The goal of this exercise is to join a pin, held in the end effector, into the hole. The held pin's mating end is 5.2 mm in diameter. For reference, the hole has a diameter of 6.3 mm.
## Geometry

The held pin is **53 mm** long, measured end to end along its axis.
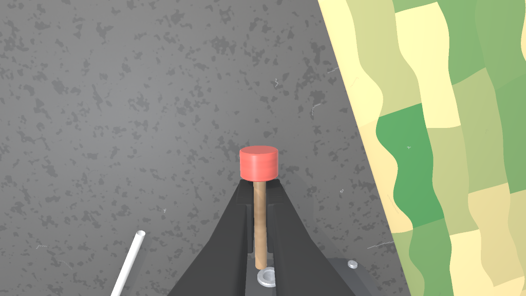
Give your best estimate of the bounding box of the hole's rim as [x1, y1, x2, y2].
[263, 270, 276, 280]
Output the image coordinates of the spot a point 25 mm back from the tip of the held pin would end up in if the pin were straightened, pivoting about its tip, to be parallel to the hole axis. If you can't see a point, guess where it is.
(260,214)
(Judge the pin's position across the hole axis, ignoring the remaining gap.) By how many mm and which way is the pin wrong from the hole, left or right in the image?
4 mm left
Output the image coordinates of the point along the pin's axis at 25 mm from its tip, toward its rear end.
(260,214)
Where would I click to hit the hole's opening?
(270,275)
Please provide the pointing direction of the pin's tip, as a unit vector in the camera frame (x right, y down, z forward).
[0.01, 0.97, 0.22]
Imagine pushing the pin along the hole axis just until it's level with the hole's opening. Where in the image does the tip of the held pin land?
(261,275)
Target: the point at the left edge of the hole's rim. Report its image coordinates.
(263,275)
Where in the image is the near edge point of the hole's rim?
(270,280)
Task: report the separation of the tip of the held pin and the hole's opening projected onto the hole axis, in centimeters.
0.5
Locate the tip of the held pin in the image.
(261,265)
